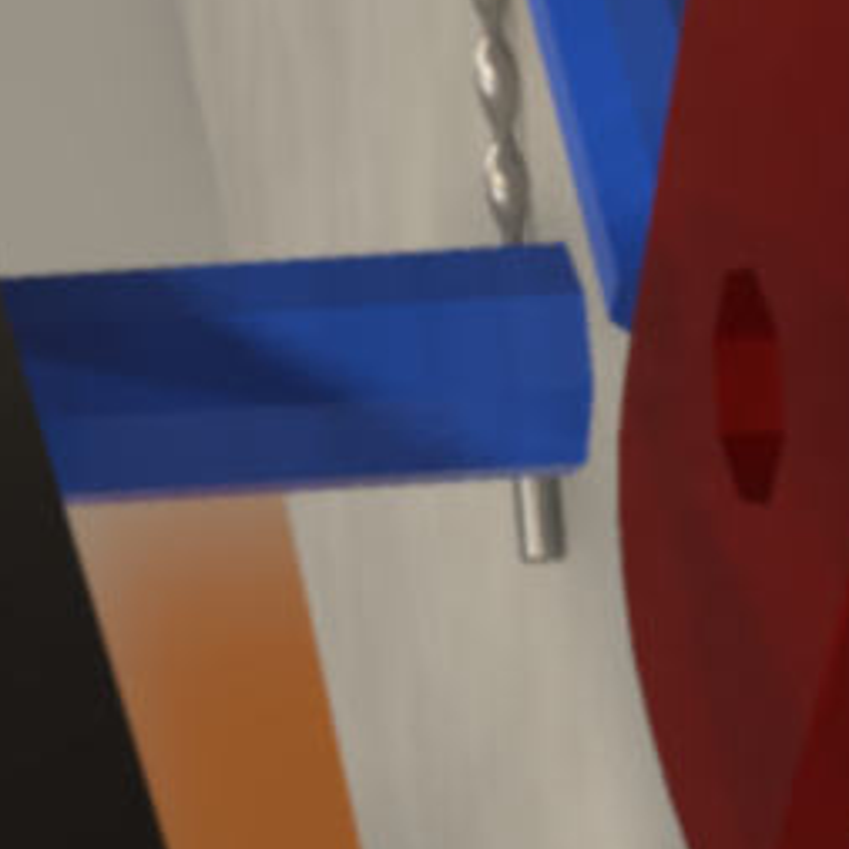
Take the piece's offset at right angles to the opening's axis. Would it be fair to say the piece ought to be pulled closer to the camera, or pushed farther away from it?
pushed

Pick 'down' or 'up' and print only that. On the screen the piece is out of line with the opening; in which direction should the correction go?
down

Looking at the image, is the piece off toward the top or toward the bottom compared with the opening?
It's off toward the top of the image.

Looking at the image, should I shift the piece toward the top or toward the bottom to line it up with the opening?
Shift it toward the bottom of the image.
